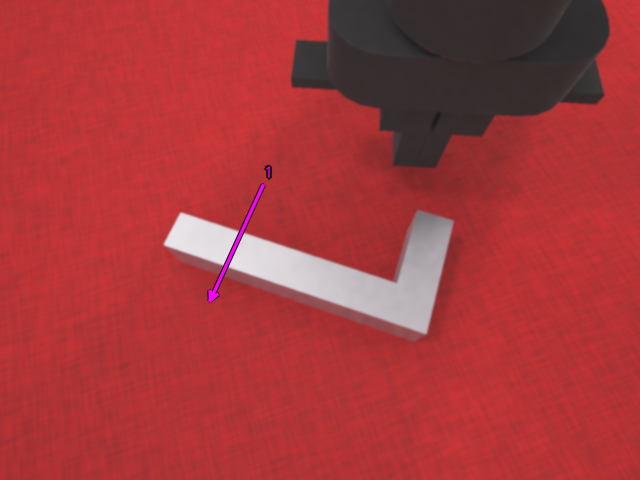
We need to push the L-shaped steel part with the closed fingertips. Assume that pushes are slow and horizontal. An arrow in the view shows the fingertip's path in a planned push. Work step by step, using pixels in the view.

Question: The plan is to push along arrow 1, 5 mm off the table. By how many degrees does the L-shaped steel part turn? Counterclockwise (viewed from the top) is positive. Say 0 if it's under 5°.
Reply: Center of mass: [326, 273]
Path: [262, 185] to [210, 300]
Looking along the push, its line passes 47 mm right of the center of mass.
Pushing on the right turns it counterclockwise.
Answer: 30
